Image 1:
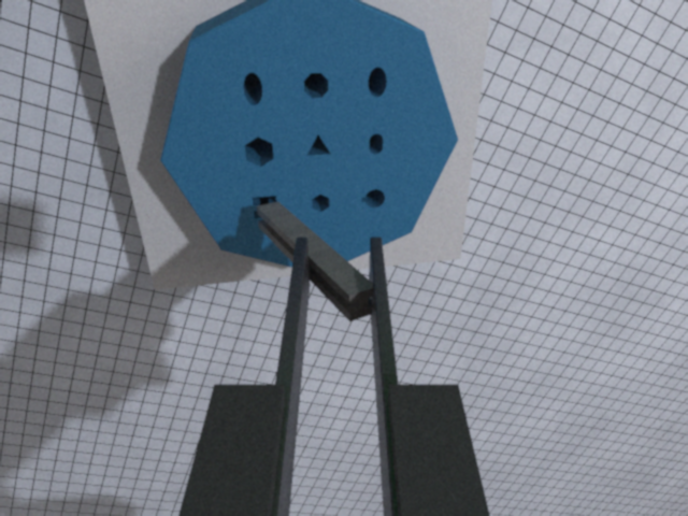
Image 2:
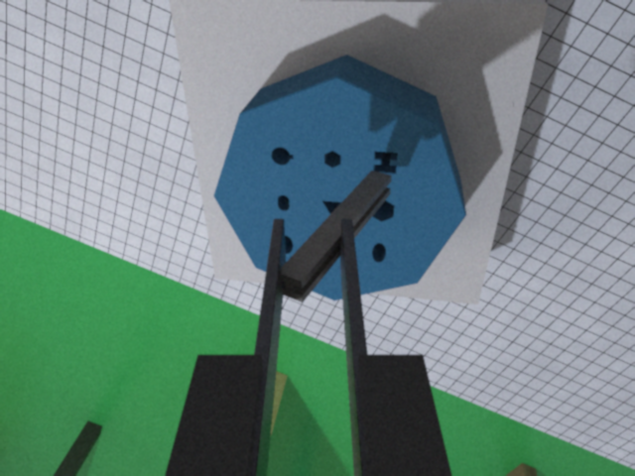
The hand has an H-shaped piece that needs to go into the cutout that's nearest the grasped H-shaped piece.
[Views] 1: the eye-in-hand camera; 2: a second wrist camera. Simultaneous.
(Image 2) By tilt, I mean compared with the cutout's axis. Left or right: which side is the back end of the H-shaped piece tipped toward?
Left
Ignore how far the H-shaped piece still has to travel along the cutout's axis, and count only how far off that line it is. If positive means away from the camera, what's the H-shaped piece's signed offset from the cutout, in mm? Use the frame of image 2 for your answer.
+3.0 mm
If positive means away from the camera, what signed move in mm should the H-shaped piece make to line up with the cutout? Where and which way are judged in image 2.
-3.0 mm
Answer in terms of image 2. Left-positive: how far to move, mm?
-1.0 mm
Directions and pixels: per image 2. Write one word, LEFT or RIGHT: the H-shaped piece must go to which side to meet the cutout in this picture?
RIGHT
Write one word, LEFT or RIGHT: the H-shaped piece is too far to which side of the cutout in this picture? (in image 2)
LEFT
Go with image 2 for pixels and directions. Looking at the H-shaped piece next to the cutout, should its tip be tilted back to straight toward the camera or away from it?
Its tip should be tilted back away from the camera.
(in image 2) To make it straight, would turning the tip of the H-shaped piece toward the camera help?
No
